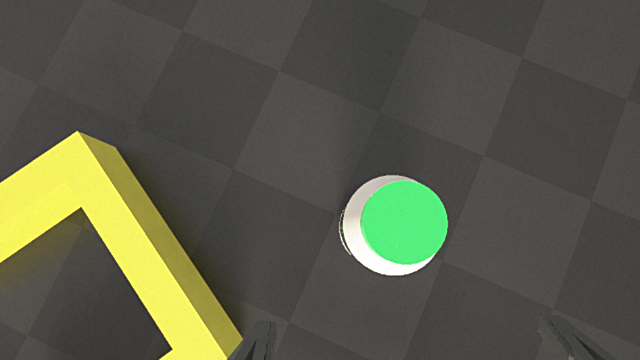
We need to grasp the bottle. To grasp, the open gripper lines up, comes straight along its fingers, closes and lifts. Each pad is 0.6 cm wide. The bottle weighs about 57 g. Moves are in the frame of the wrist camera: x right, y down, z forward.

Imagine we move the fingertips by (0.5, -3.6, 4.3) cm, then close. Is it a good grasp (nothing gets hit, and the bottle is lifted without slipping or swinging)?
Yes

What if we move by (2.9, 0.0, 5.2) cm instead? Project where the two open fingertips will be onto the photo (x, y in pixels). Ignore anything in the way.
(357, 284) and (543, 280)

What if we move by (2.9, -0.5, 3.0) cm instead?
(363, 287) and (575, 282)

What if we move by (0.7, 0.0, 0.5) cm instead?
(301, 322) and (553, 317)

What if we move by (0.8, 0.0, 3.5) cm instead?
(306, 295) and (511, 291)
